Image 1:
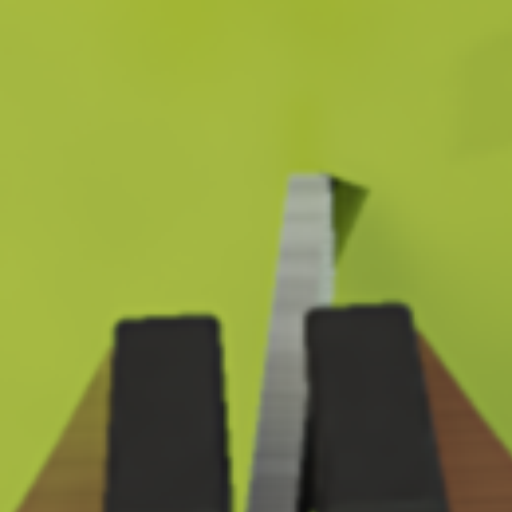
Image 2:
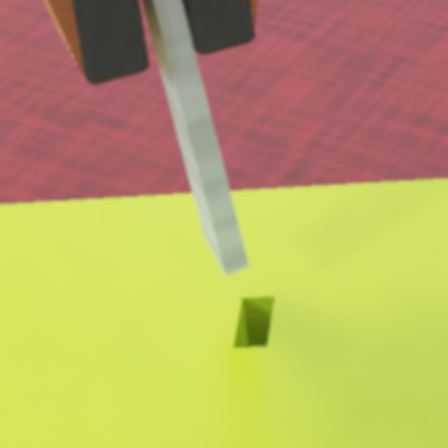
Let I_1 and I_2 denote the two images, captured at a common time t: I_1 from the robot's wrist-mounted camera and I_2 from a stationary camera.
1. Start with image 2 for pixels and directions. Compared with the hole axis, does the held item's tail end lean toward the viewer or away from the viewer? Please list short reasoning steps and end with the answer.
If it were straight, the held item would be seen about 55° from end-on
It's seen about 53° from end-on
Its tail end leans 55 - 53 = 2° toward the viewer, so its tip points away from the viewer
Answer: Toward
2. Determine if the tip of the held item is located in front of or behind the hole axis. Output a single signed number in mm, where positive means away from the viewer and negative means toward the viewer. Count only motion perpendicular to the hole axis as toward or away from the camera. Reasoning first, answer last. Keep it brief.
Image 2: tip at (226, 251), hole at (254, 321)
Image 1: tip at (311, 224), hole at (323, 231)
Let g be the gap along the axis, d the offset away from image 2's camera, and s the offset to the right in image 2
s ≈ -1.7 mm
In image 2 it looks 7.5 mm out along the axis: 0.8 g + 0.6 d = 7.5
In image 1 it looks -0.5 mm out along the axis: 0.43 g - 0.87 d + 0.25 s = -0.5
Solving: g = 6.8 mm, d = 3.4 mm
Answer: 3.4
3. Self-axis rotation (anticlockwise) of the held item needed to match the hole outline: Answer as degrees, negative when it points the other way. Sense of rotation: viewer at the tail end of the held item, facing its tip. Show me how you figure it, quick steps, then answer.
Across its tip, its midline runs from (215, 256) to (238, 247)
Matched to the hole, that would run from (214, 253) to (239, 250)
So it's rolled about 25° anticlockwise
Answer: -25
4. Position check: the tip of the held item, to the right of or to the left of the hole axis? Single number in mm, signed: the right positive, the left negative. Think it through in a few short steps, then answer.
Tip at (226, 251), hole at (254, 321)
Gap along the axis ≈ 6.8 mm
Pushed straight in, it lands at (235, 304)
Its miss has a component of 16.6 px to the left
Scale that way ≈ 9.6 px/mm
Offset = 16.6 / 9.6 = 1.7 mm
Answer: -1.7
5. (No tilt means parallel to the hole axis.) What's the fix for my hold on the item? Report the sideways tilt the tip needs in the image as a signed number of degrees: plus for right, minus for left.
-5°
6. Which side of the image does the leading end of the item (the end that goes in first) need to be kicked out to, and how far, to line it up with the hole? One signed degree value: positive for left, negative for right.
5°
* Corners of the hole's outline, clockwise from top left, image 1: (321, 171), (370, 189), (325, 289), (277, 273)
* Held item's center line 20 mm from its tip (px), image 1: (295, 375)
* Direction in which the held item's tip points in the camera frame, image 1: [0.14, -0.41, 0.90]
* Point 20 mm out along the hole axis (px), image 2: (230, 159)
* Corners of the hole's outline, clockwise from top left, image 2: (241, 297), (275, 295), (267, 346), (232, 348)
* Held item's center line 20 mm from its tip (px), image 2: (185, 94)
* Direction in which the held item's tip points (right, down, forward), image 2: [0.16, 0.89, 0.44]
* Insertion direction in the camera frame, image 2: [0.09, 0.92, 0.38]
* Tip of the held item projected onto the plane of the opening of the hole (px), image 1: (307, 183)
